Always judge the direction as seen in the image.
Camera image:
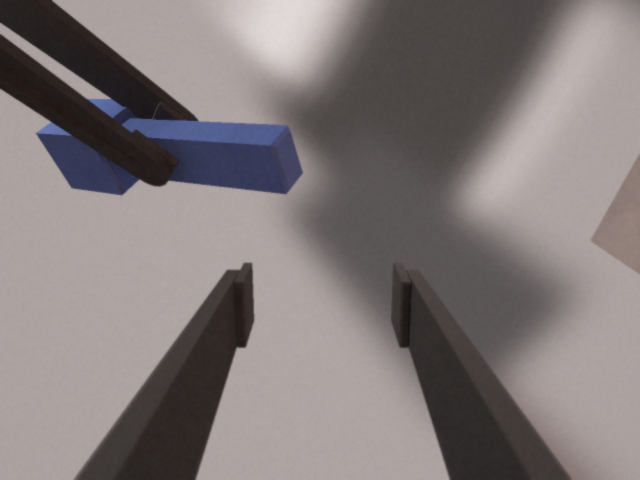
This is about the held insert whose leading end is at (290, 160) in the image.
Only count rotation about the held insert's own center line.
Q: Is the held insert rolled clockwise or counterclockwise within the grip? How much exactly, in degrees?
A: Clockwise, 7°
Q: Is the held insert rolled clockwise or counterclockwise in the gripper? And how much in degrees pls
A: Clockwise, 7°
